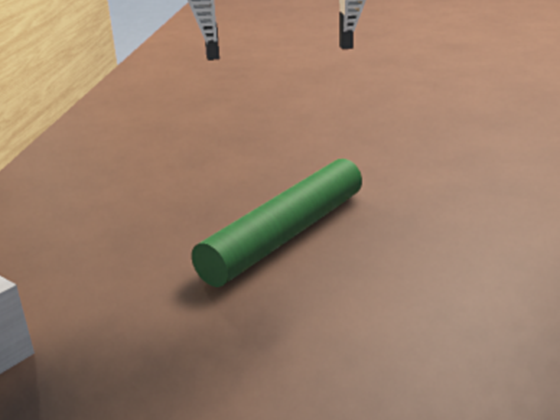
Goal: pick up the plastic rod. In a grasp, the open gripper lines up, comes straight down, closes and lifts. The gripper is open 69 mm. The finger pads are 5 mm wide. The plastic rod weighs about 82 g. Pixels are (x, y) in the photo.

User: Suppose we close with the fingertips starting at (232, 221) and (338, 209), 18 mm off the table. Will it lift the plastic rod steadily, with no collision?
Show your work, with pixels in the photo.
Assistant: Way in: clear.
The fingers overlap it by 10 mm from their tips.
They meet a corner or a slope.
That's too steep for friction to hold.
Answer: No
